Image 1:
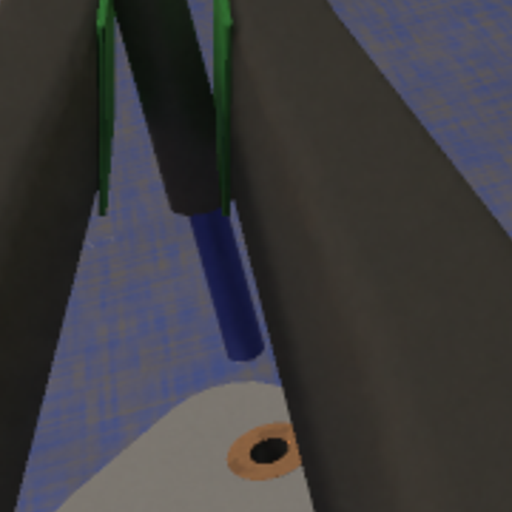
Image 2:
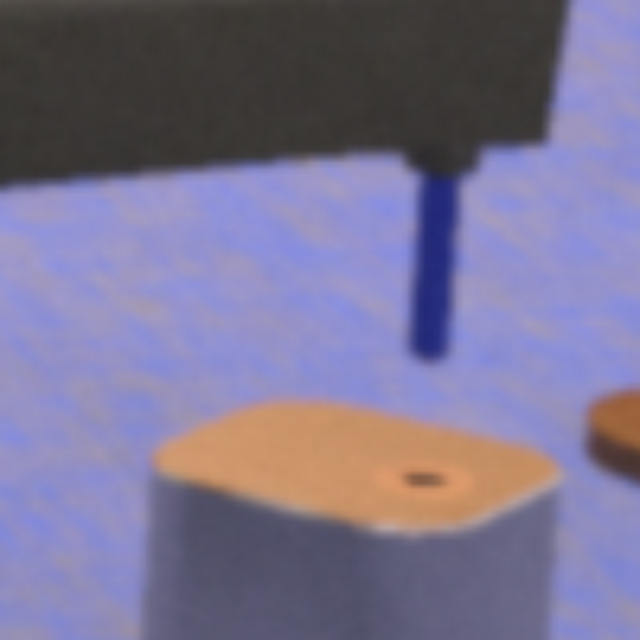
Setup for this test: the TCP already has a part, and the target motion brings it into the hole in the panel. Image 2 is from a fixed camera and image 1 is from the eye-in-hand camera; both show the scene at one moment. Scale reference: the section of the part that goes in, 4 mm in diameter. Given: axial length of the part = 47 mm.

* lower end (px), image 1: [247, 355]
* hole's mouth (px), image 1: [269, 451]
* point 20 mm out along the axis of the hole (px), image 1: [222, 281]
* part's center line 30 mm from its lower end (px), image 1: [173, 87]
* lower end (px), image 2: [427, 359]
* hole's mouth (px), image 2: [423, 480]
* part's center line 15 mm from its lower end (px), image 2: [439, 199]
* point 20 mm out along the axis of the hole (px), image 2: [438, 268]
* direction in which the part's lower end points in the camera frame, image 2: [-0.05, 0.96, 0.28]
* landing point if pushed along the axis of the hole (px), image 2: [419, 482]
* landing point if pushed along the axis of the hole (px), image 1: [274, 453]
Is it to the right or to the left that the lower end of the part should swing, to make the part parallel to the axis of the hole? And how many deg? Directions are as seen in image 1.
0°
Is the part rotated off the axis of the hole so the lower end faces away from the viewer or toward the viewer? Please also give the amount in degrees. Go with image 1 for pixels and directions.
0°
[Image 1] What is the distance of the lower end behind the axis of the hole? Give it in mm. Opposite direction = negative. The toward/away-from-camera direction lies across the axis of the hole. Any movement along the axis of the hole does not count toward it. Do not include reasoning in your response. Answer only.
-0.6
